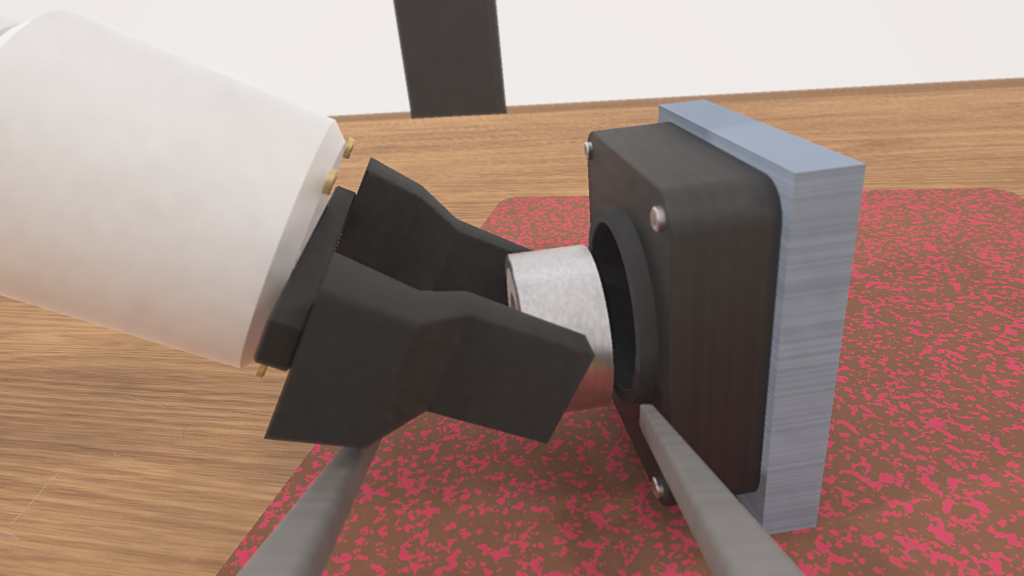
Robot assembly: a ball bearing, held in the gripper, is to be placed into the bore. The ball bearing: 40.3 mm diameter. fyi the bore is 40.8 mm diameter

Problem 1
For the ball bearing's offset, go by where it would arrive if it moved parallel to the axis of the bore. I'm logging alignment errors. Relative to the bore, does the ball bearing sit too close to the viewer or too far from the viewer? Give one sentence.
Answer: It sits too far from the viewer.
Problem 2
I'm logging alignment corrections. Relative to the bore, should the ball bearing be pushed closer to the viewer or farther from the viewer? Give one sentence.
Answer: It should be pushed closer to the viewer.
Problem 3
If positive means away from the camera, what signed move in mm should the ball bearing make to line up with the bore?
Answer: -3.1 mm
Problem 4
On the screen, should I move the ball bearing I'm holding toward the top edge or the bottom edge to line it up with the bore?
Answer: top
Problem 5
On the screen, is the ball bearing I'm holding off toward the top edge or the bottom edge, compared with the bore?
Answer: bottom
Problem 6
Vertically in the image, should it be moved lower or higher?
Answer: Higher
